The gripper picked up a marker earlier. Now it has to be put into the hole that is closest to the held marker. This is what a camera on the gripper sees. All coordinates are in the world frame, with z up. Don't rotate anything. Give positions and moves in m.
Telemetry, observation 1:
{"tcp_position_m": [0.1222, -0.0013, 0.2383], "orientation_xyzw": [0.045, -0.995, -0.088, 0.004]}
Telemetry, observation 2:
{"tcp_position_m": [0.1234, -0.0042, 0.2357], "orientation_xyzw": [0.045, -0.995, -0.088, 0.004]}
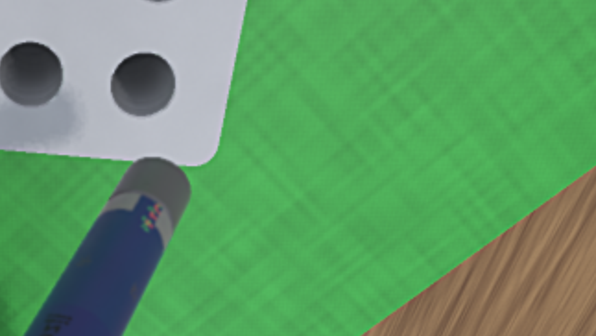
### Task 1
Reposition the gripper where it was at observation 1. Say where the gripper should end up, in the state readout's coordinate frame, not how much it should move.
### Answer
[0.1222, -0.0013, 0.2383]
